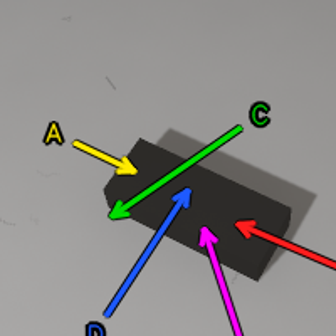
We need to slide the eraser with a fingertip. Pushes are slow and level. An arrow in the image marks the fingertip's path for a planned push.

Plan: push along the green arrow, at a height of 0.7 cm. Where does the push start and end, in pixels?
From (239, 128) to (112, 216)

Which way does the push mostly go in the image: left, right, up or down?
left

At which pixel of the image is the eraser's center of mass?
(197, 207)

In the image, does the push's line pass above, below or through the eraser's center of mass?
Above it

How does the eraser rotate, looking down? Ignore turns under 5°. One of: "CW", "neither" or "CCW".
CCW
